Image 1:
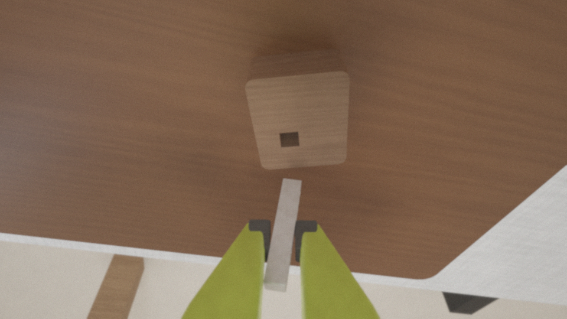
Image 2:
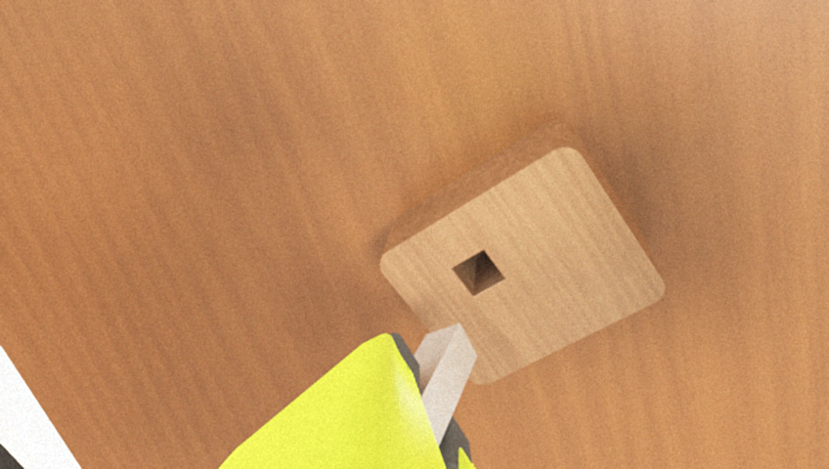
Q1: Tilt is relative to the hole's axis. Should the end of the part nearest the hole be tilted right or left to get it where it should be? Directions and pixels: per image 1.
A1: left
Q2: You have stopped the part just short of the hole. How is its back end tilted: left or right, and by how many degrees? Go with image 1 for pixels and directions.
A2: Left, 9°
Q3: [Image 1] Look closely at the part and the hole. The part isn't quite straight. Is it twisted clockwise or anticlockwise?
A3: clockwise
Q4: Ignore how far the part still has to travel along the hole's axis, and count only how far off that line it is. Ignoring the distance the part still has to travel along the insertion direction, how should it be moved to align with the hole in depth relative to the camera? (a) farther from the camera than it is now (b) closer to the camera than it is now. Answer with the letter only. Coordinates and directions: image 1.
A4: b
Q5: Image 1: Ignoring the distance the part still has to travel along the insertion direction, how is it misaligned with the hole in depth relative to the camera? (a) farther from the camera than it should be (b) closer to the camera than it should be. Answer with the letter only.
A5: a
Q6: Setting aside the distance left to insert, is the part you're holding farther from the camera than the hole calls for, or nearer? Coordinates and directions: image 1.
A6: Farther
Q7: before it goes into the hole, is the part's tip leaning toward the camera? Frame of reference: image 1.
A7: yes
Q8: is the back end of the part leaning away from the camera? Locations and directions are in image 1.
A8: yes
